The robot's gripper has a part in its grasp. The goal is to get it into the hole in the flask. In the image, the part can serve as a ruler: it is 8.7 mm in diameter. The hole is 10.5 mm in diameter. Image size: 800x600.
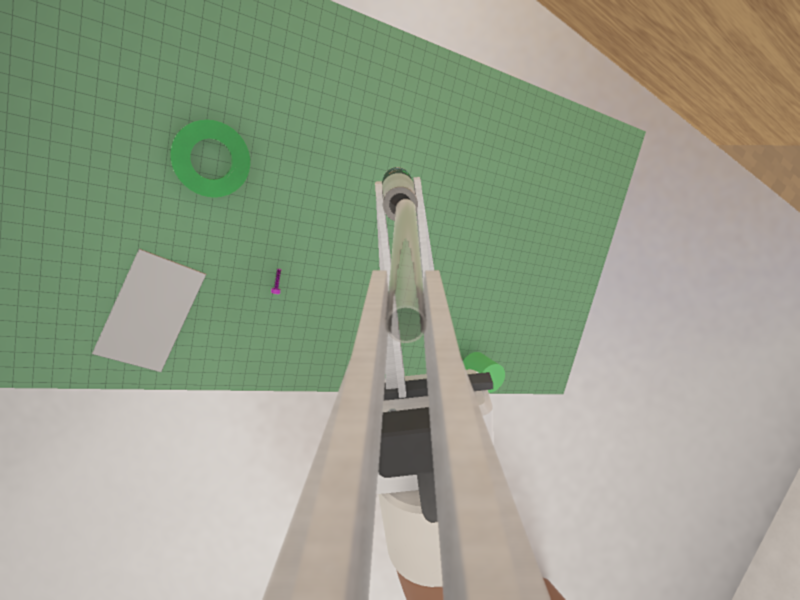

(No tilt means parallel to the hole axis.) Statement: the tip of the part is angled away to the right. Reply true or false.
true

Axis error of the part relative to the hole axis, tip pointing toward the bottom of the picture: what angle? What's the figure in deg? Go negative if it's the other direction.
-3

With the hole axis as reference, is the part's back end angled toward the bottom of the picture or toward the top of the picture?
down

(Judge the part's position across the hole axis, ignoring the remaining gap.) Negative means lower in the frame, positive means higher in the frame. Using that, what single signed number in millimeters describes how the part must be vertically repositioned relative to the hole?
+0.8 mm

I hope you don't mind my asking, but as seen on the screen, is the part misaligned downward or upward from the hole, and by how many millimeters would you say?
Downward, 0.8 mm

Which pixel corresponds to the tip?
(405, 209)

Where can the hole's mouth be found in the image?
(400, 204)

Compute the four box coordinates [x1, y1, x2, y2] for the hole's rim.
[389, 193, 411, 215]

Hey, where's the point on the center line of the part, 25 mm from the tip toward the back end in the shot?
(405, 221)

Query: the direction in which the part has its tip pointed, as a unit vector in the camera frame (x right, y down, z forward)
[0.01, -0.37, 0.93]

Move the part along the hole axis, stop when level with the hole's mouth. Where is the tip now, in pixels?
(405, 206)
